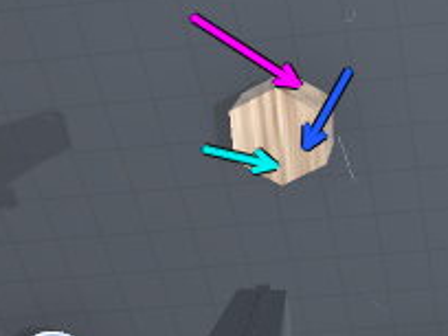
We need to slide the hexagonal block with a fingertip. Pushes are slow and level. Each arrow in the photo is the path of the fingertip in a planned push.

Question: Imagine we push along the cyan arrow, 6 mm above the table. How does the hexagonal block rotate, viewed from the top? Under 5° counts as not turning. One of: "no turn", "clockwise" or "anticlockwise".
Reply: anticlockwise

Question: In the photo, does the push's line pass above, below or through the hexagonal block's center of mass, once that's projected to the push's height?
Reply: Below it

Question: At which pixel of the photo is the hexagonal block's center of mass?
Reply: (283, 128)

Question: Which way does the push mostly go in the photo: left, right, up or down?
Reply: right

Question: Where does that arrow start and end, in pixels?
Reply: From (205, 149) to (273, 165)
